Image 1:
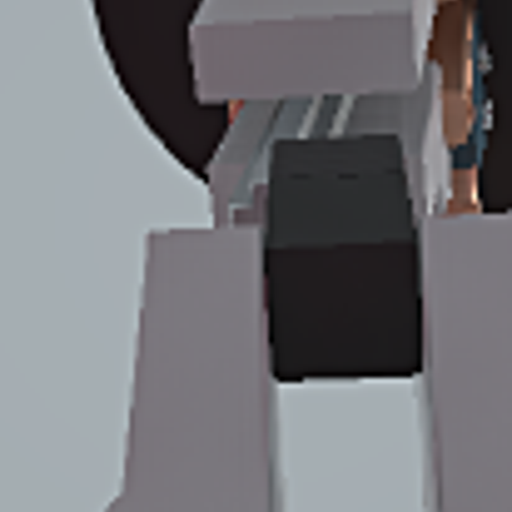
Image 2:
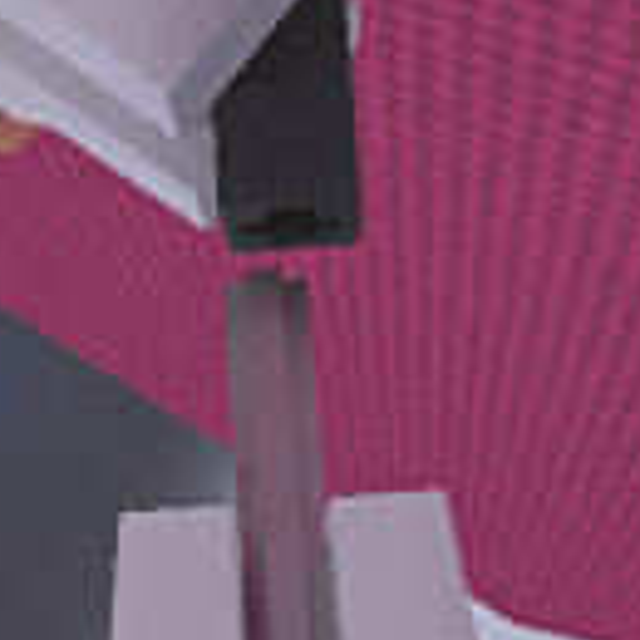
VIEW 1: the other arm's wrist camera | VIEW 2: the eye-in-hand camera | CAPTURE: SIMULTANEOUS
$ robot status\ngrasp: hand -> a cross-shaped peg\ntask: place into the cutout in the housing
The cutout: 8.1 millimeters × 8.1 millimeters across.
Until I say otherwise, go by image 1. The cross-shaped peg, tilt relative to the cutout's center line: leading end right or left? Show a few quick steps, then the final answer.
Leading end at (267, 218)
30 mm back along its center line: (312, 109)
If it were straight, that would be at (274, 116)
The difference has a component of 38.8 px right
At about 9.2 px/mm, that's 38.8 / 9.2 = 4.2 mm
Its back end leans asin(4.2 / 30) = 8° that way, so its leading end points left
Answer: Left
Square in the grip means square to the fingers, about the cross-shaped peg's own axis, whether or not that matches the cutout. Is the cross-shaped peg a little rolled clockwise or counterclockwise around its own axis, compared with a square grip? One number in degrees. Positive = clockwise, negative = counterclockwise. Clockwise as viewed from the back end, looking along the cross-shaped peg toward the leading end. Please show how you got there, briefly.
Across its leading end, its midline runs from (229, 219) to (305, 217)
Square in the fingers, that would run from (229, 219) to (305, 217)
So it's rolled about 0°
Answer: 0
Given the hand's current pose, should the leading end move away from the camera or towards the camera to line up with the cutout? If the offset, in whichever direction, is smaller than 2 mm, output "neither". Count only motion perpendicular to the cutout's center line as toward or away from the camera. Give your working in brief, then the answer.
Image 1: leading end at (267, 218), cutout at (338, 196)
Image 2: leading end at (264, 286), cutout at (291, 227)
Let g be the gap along the axis, d the offset away from image 1's camera, and s the offset to the right in image 1
s ≈ -6.3 mm
In image 1 it looks -1.7 mm out along the axis: 0.36 g - 0.93 d - 0.06 s = -1.7
In image 2 it looks 4.9 mm out along the axis: 0.93 g + 0.03 d - 0.36 s = 4.9
Solving: g = 2.7 mm, d = 3.3 mm
Answer: Towards
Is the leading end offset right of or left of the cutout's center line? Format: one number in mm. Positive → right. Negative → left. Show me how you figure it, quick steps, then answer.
Leading end at (267, 218), cutout at (338, 196)
Gap along the axis ≈ 2.7 mm
Pushed straight in, it lands at (266, 229)
Its miss has a component of 71.4 px left
Scale that way ≈ 11.3 px/mm
Offset = 71.4 / 11.3 = 6.3 mm
Answer: -6.3
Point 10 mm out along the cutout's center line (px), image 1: (336, 158)
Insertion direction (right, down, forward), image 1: [-0.04, 0.37, -0.93]
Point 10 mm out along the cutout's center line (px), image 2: (299, 344)
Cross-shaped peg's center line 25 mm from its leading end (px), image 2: (285, 565)
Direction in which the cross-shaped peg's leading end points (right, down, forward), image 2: [-0.05, -0.94, 0.34]
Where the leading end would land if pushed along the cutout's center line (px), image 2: (263, 257)
